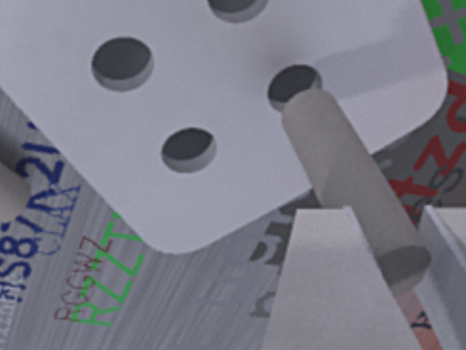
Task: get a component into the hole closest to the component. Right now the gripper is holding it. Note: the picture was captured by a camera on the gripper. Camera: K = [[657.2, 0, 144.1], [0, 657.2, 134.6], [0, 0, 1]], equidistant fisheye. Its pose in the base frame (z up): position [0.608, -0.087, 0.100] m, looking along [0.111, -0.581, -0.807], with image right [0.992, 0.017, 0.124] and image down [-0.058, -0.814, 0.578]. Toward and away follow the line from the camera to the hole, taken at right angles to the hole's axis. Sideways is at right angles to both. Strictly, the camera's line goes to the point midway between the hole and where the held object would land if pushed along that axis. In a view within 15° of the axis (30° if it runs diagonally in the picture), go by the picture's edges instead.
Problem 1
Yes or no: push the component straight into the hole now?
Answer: Yes. It's lined up and straight, so push it straight in.
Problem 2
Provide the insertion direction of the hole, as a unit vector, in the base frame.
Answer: [0.00, 0.00, -1.00]
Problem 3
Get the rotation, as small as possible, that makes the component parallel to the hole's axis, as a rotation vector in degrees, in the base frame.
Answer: [0, 0, 0]
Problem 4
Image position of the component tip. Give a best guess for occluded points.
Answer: [309, 114]
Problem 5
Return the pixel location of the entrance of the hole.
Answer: [295, 89]
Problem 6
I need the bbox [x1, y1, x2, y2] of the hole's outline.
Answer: [267, 64, 322, 114]
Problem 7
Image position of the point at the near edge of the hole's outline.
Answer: [283, 69]
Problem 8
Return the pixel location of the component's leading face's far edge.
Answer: [320, 133]
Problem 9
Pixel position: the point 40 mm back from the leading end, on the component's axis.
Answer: [393, 267]
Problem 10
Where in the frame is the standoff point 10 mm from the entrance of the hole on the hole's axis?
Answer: [311, 117]
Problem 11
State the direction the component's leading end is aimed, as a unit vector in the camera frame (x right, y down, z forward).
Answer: [-0.12, -0.58, 0.81]
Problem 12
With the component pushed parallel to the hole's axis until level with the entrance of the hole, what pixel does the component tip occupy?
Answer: [295, 90]
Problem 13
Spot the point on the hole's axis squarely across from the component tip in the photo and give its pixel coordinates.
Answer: [309, 114]
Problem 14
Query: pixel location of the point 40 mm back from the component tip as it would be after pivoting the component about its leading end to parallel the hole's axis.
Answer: [393, 266]
